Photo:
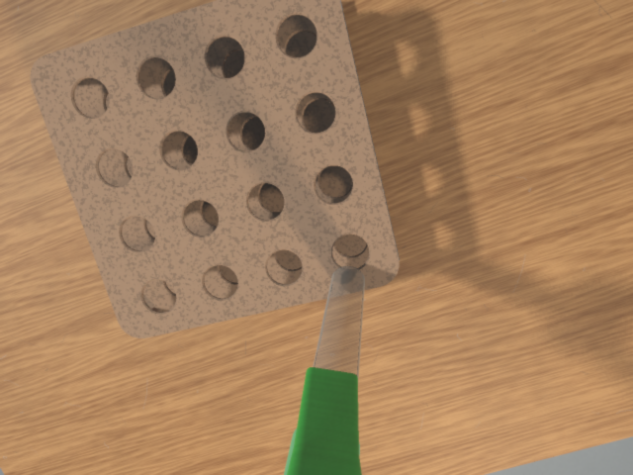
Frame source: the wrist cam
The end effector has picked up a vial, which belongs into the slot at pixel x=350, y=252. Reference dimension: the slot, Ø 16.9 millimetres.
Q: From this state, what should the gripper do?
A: Swing the vial's back end 4° right and 13° toward the camera, pivoting on its leading end. Move the vial 1.2 mm right and 11.7 mm toward the camera. Then guide it straight in.
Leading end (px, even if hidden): (348, 279)
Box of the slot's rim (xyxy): [332, 234, 369, 270]
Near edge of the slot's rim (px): (350, 234)
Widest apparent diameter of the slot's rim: 37 px
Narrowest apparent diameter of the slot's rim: 35 px
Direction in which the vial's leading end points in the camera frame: [0.13, -0.41, 0.90]
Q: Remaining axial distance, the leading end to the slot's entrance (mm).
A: Hard to tell from nearly end-on: probably 0 to 14 mm. A side view would settle it.
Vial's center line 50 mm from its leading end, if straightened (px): (348, 325)
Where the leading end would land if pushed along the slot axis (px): (348, 276)
